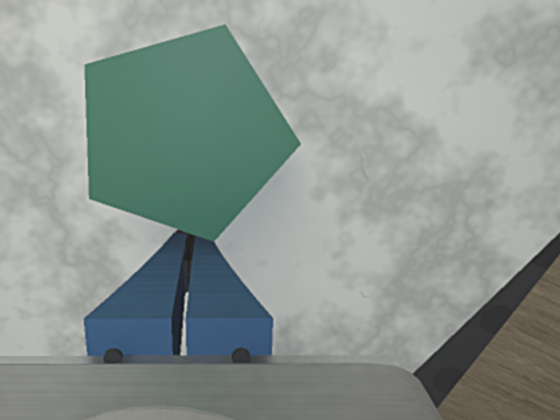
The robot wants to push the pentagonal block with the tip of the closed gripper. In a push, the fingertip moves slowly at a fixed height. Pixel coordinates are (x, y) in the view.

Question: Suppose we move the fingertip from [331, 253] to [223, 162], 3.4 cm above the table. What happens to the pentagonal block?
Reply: It slides along with almost no turn.
